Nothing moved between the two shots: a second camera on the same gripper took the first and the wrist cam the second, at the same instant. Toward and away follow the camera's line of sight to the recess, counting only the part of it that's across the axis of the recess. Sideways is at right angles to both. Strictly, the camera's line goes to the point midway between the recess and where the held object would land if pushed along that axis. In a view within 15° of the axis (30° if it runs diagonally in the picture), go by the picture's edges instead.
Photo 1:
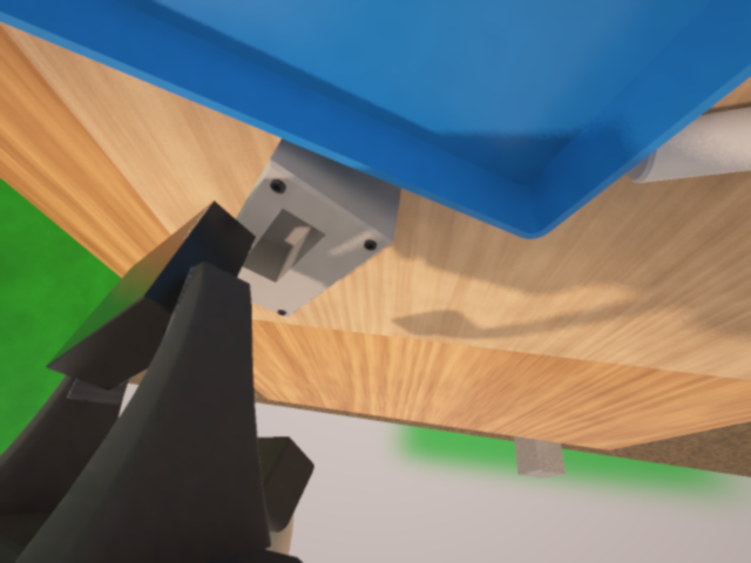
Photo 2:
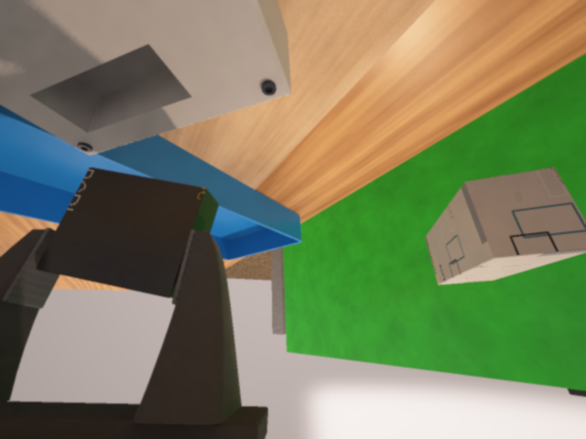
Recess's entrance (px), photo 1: (278, 251)
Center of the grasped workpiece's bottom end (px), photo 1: (191, 252)
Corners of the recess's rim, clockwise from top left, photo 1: (282, 208), (326, 234), (276, 282), (240, 265)
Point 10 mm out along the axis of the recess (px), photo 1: (269, 272)
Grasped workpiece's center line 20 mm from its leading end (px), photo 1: (158, 300)
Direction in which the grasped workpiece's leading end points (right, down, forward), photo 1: [-0.01, -0.69, 0.72]
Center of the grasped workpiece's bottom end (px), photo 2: (158, 186)
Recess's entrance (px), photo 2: (112, 96)
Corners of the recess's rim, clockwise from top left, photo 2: (29, 95), (148, 43), (192, 96), (87, 132)
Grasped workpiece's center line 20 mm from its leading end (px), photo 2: (136, 238)
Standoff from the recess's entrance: 17.4 mm
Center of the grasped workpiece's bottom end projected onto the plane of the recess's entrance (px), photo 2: (166, 148)
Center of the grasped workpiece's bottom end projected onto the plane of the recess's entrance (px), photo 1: (216, 213)
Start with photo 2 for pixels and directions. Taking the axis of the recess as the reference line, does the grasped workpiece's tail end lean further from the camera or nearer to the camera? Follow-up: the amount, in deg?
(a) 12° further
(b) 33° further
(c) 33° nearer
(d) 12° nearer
a
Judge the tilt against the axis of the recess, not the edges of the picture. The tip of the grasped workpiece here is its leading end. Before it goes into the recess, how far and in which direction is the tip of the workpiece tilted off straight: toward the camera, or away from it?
12° toward the camera
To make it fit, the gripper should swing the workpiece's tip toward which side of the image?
Left
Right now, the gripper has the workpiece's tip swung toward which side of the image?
Right
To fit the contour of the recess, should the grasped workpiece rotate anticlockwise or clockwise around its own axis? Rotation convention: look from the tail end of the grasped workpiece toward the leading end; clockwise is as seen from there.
Anticlockwise
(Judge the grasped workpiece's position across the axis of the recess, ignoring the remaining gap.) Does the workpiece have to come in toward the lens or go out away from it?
in
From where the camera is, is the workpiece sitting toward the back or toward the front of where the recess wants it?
back
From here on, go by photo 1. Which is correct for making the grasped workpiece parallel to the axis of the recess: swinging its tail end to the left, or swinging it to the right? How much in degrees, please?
1° left
